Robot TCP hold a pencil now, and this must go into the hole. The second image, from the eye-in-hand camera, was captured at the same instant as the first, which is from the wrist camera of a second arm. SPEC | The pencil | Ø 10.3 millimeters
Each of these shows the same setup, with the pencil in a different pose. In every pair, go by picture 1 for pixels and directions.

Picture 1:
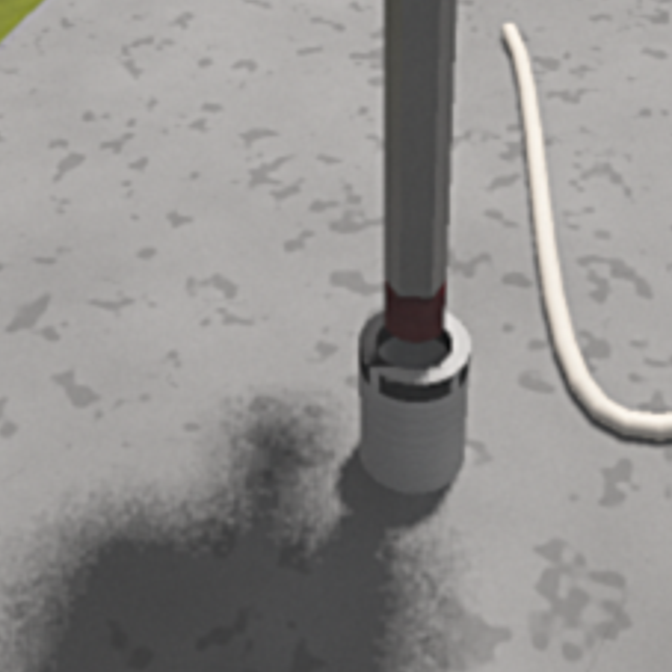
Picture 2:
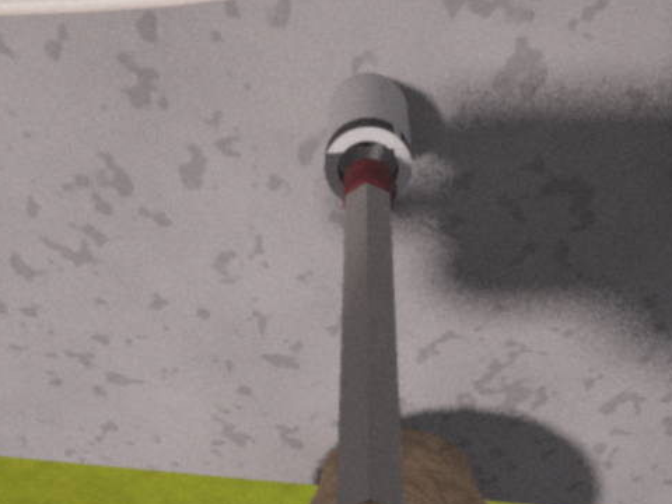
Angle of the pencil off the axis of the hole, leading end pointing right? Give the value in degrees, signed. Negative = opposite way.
0
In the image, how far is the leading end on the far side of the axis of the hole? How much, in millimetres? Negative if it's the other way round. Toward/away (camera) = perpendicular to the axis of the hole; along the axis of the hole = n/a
0
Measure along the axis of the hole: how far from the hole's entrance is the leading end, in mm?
4 mm

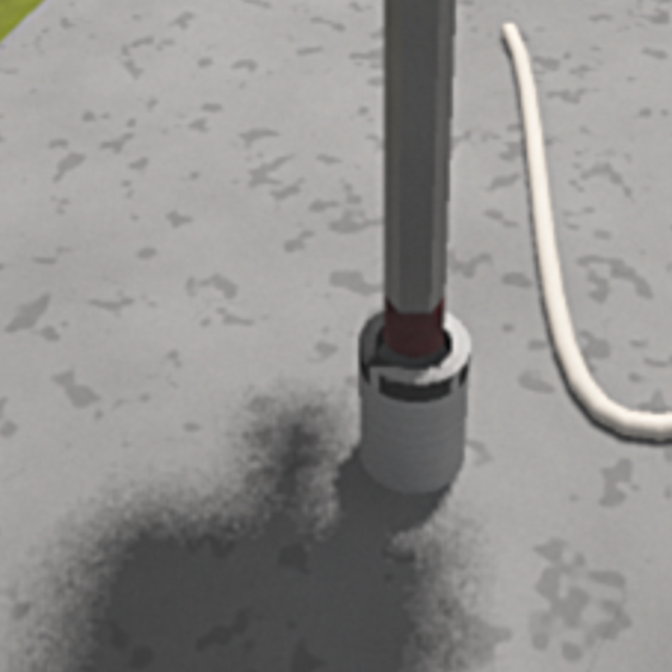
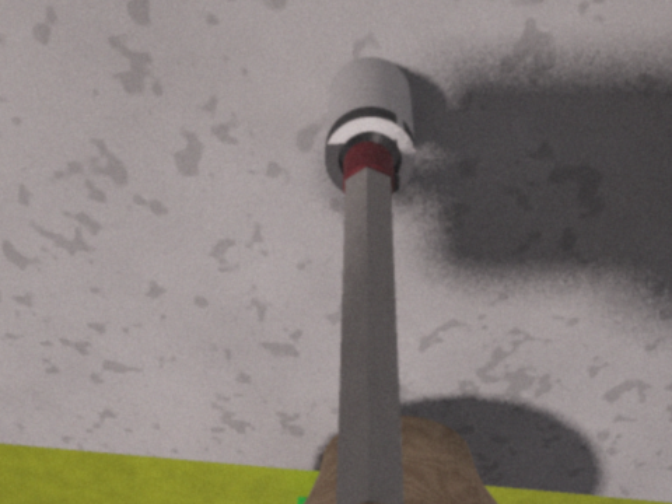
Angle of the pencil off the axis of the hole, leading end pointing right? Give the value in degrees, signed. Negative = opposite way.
0
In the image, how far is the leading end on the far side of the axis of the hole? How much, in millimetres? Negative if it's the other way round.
0
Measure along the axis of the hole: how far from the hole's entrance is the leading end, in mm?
0 mm

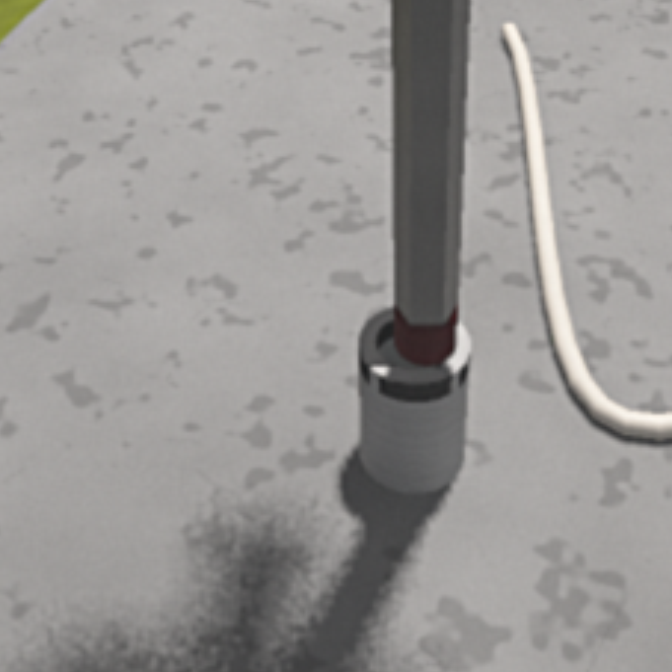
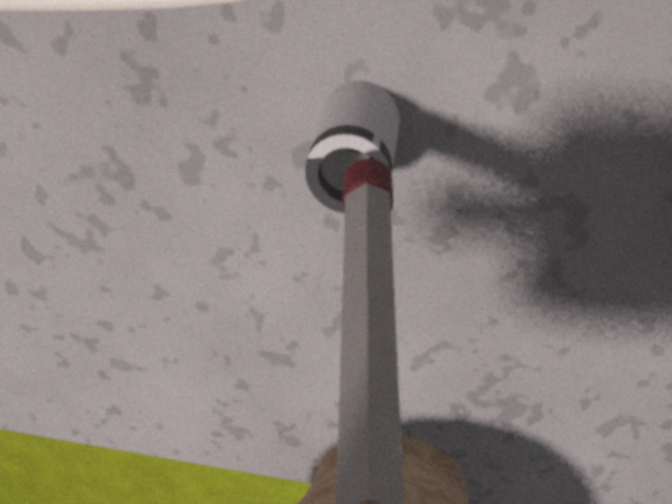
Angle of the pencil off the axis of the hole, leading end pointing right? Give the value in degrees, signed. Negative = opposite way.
0
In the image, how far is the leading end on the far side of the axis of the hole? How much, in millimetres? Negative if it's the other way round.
-5
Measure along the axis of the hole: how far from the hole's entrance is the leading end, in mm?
4 mm
